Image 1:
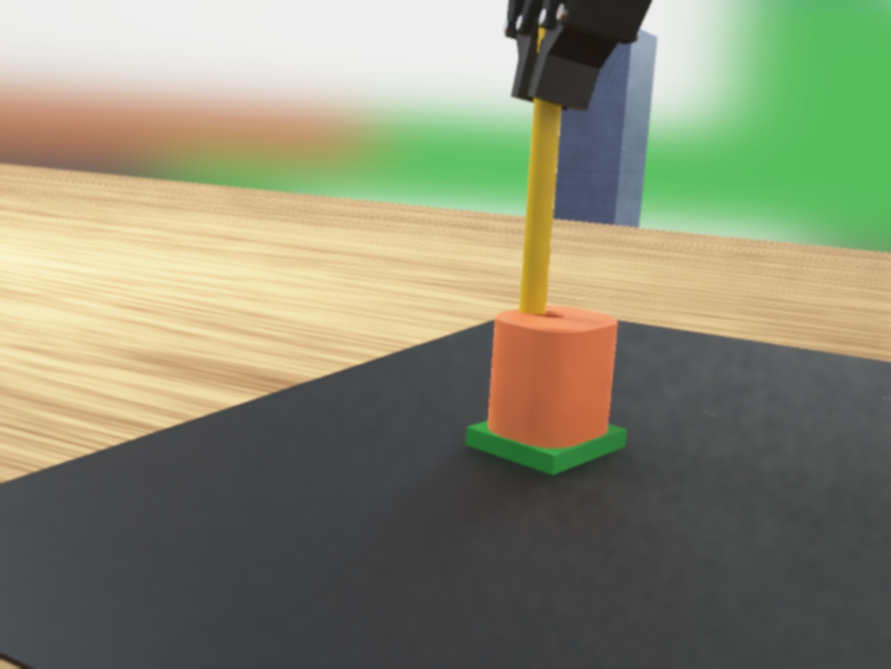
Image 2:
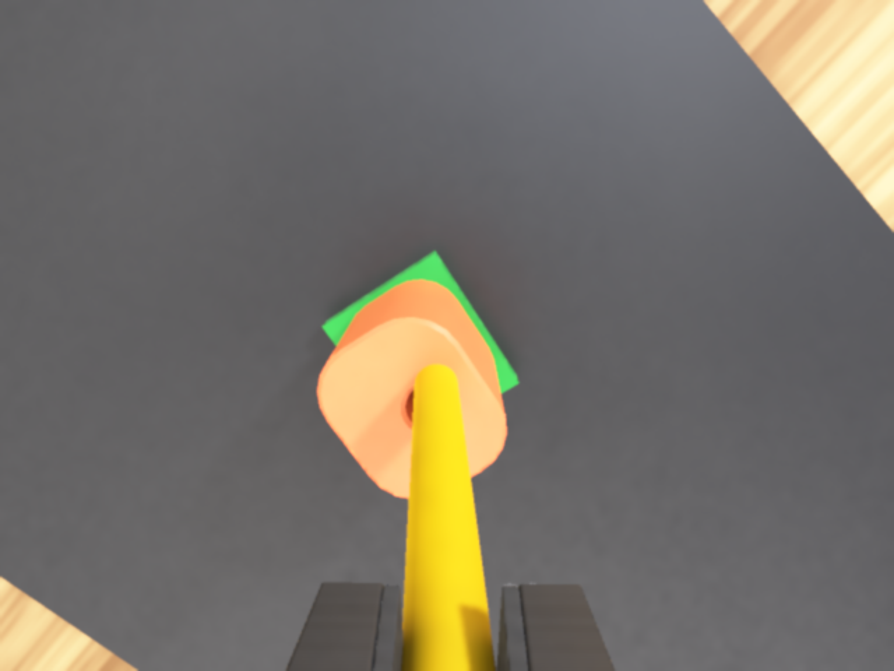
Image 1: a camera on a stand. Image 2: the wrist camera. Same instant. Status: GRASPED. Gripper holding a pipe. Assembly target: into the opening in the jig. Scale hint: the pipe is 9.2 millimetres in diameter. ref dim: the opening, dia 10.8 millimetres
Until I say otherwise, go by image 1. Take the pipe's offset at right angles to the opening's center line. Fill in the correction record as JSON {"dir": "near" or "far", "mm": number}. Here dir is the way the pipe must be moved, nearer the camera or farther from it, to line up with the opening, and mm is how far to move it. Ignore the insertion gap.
{"dir": "far", "mm": 0.8}
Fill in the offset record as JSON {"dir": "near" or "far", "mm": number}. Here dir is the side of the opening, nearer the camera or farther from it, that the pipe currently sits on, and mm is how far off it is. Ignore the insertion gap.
{"dir": "near", "mm": 0.8}
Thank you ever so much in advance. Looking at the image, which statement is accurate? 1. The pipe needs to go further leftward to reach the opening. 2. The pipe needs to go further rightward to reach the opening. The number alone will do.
2
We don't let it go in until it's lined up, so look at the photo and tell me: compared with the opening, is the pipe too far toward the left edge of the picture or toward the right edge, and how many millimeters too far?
Toward the left edge, 6.0 mm
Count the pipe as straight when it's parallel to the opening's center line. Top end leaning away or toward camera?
away
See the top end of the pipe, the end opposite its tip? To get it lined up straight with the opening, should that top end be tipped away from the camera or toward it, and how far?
Toward the camera, 3 degrees.
